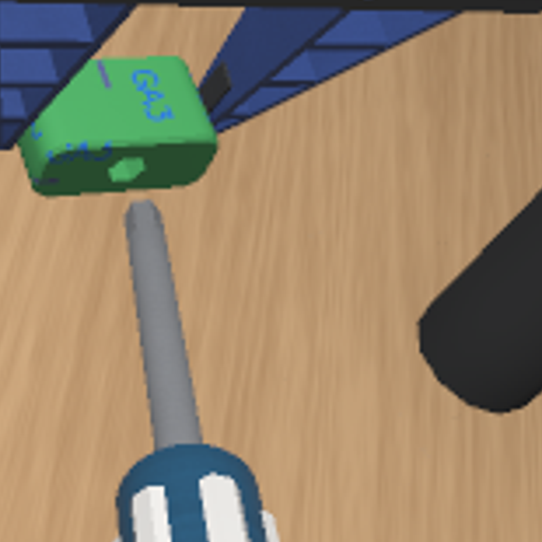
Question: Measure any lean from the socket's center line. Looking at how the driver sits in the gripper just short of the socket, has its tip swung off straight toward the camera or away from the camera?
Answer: Its tip has swung 31° away from the camera.
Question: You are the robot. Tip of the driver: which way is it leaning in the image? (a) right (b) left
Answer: a
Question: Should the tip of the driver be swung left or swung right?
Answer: It should be swung left.
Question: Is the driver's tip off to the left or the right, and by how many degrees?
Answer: The right, 5°
